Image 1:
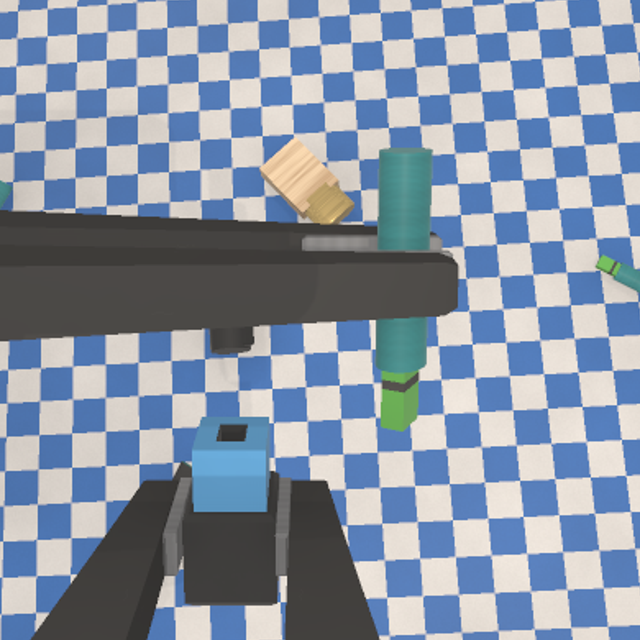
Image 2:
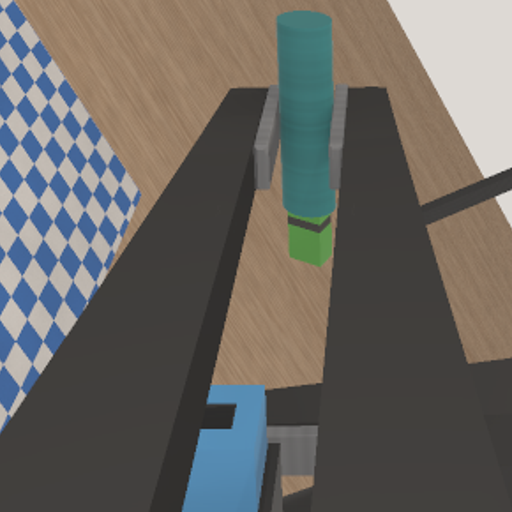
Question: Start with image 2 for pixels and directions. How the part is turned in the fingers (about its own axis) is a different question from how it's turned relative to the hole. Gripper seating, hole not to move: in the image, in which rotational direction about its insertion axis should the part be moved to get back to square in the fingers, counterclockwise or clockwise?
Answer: Counterclockwise
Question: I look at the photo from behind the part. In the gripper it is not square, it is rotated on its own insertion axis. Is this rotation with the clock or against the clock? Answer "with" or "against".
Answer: with
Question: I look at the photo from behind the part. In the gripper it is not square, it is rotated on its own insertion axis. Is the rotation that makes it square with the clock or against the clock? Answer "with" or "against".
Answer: against
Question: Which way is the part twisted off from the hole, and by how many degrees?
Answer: Clockwise, 28°
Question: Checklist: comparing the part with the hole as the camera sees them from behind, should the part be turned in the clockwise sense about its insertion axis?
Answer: No
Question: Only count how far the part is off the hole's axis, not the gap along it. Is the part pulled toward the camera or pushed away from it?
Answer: pushed
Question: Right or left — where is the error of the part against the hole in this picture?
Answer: Right
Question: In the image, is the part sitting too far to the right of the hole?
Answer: Yes
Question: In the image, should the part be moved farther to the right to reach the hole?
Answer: No
